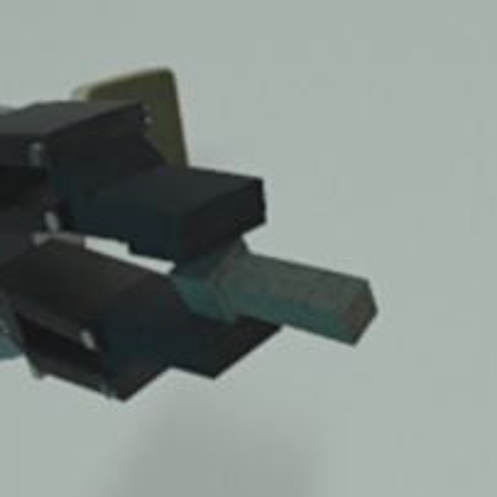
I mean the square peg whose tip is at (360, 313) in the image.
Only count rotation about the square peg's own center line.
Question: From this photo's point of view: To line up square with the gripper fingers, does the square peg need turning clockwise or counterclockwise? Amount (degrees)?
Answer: Clockwise, 22°
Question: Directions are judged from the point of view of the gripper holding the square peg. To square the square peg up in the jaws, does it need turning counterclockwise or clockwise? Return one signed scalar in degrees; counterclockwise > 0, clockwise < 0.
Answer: +22
